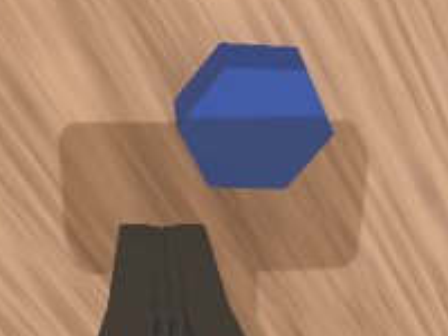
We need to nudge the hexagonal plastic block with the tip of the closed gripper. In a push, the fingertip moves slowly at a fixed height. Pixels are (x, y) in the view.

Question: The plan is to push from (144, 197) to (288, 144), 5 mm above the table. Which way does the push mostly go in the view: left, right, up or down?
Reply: right

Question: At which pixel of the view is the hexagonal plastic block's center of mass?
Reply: (253, 117)

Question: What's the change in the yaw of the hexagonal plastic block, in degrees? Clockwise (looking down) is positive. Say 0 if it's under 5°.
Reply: -56
